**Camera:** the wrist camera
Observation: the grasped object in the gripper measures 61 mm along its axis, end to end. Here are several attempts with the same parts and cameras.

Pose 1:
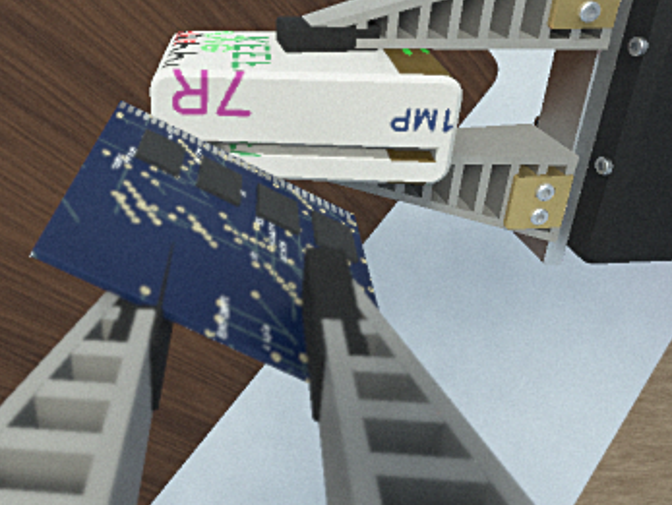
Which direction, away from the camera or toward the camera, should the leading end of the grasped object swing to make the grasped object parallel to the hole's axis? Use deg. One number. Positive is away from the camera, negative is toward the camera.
0

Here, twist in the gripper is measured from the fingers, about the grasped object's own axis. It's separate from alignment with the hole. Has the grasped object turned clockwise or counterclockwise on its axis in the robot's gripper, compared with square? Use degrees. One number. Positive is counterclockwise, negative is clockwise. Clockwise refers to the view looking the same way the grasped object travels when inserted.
-26

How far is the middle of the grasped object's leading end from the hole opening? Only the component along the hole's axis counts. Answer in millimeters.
6.6 mm

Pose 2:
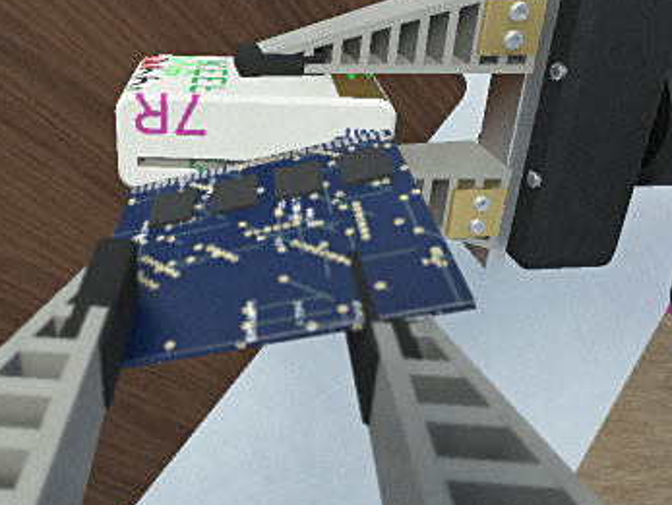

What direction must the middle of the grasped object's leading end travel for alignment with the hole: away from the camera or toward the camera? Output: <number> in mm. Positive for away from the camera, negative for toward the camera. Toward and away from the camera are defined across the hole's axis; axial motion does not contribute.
+10.3

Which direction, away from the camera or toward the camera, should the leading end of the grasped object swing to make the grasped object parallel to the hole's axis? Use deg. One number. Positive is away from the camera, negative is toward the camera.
+1

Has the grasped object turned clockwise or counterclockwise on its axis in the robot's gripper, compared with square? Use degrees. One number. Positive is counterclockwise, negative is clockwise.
+17

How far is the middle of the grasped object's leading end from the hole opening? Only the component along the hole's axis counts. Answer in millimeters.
18.4 mm

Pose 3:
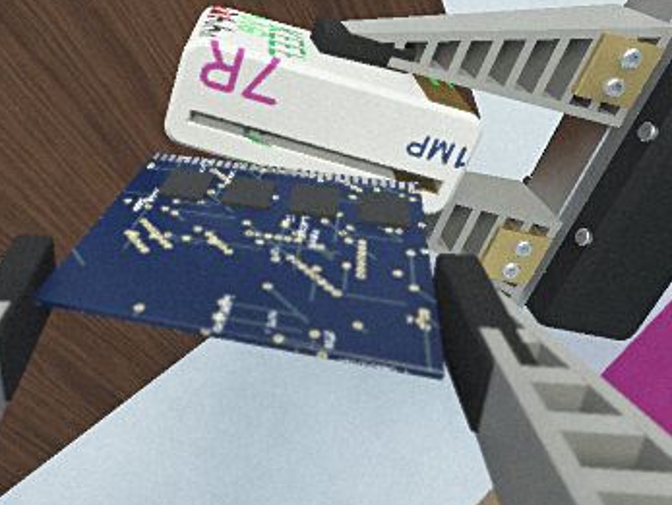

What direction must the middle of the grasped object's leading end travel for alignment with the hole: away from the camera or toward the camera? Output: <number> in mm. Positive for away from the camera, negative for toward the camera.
-0.7

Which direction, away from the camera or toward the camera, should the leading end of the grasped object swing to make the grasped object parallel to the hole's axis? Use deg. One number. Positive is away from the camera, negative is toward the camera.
-3

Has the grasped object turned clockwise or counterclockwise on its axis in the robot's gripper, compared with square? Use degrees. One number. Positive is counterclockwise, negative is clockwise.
0

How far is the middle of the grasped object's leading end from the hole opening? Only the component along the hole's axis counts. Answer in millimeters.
7.3 mm

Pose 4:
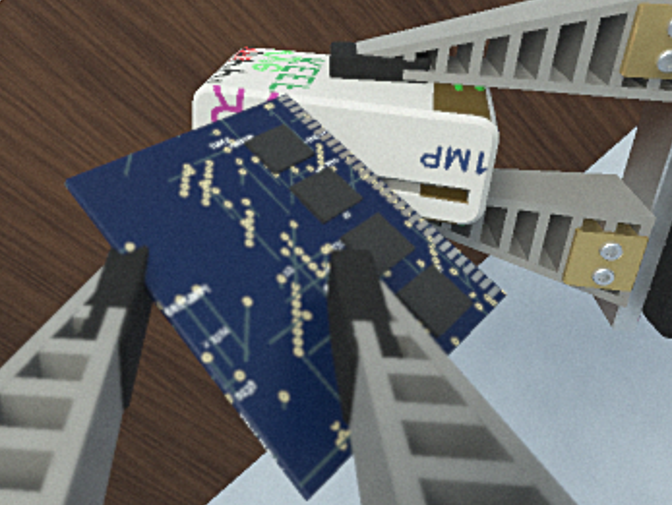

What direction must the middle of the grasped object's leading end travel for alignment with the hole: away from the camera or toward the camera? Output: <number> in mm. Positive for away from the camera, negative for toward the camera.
+9.8

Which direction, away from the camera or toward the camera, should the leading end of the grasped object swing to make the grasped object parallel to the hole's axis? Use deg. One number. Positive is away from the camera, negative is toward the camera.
+5

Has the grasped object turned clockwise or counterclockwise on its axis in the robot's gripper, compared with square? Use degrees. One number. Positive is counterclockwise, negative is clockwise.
-24

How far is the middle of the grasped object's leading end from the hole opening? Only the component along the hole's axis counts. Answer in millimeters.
16.9 mm

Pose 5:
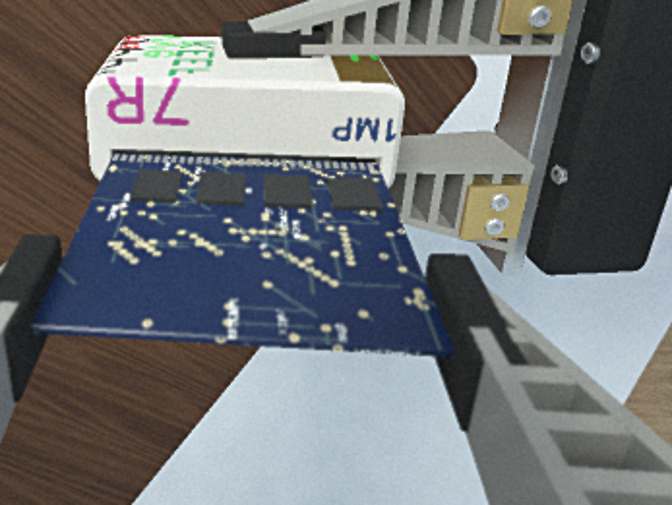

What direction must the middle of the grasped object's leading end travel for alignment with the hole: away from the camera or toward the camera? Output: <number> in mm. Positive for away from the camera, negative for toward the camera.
0.0

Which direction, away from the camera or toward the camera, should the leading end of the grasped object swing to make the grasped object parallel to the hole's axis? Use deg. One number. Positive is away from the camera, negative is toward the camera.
0

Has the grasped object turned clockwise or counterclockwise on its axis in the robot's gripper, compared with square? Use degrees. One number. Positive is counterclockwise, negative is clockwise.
0

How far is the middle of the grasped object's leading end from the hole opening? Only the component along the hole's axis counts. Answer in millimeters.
0.2 mm

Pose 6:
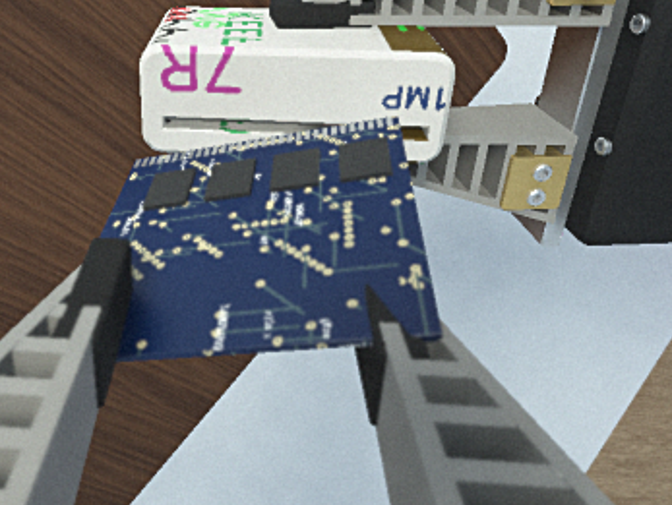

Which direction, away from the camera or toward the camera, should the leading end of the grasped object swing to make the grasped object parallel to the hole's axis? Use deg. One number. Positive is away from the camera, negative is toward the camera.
+5

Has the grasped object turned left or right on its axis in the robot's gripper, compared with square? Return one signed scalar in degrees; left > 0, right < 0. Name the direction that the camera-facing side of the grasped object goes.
+16

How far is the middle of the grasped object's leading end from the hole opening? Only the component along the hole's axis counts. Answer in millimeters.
8.0 mm
